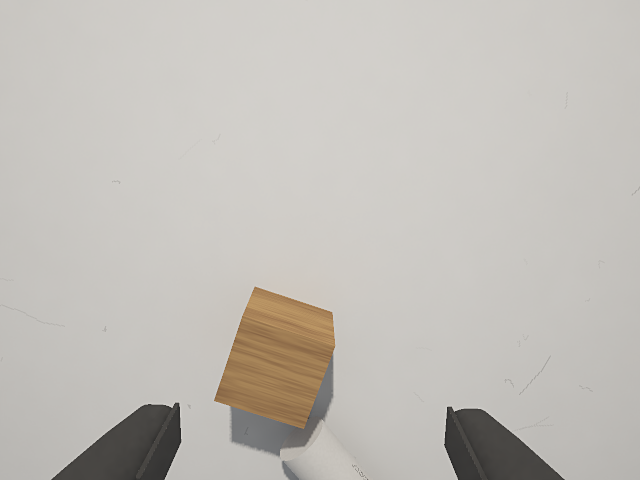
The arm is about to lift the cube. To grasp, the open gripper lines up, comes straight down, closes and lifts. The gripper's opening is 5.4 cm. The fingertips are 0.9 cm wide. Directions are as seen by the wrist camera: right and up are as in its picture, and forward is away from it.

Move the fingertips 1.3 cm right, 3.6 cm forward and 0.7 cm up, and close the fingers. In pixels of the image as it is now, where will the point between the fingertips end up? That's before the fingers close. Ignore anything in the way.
(360, 350)

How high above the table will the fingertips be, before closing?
1.0 cm

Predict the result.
A finger hits the cube on the way in.

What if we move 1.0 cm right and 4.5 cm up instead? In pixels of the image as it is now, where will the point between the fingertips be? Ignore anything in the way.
(362, 202)

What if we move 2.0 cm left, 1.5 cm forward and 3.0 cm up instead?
(229, 273)

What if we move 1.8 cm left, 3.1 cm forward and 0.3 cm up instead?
(248, 367)

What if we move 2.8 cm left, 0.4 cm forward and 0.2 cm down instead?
(181, 424)
